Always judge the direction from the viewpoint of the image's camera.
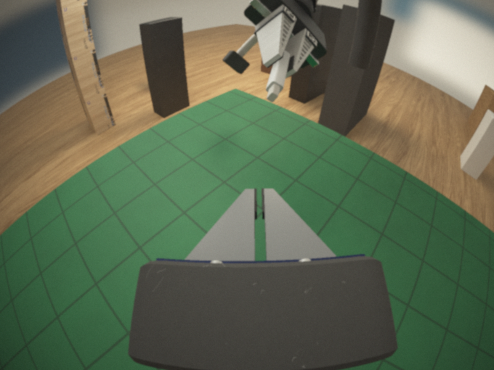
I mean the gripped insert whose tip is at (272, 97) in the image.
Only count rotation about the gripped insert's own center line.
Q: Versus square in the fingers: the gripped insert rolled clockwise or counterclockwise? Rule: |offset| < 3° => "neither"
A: counterclockwise
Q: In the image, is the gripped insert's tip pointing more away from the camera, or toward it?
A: toward
